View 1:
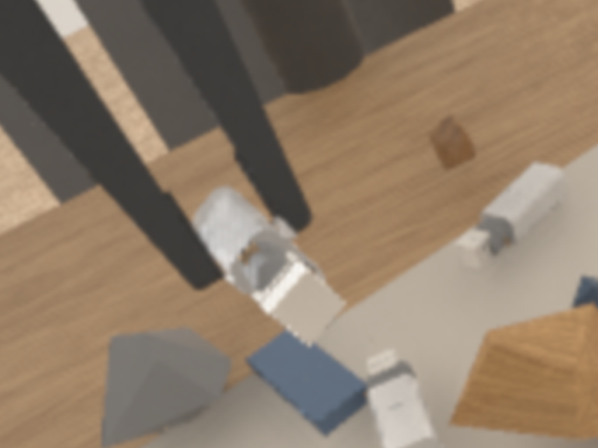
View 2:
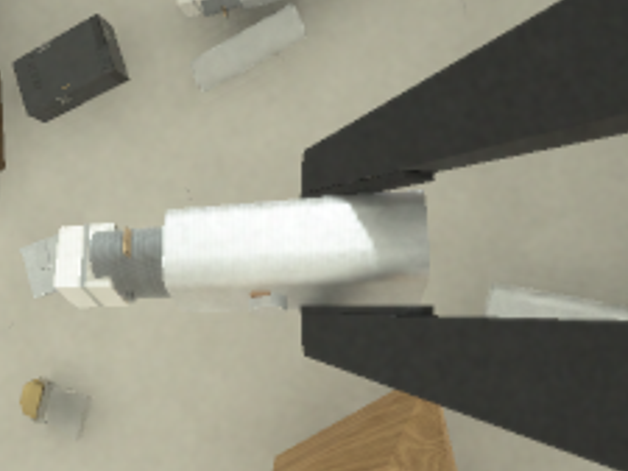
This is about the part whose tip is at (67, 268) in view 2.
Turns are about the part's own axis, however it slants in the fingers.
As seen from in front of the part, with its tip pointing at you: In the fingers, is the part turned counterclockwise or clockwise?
counterclockwise
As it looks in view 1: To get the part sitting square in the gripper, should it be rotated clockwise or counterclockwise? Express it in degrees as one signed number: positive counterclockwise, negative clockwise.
-18.1
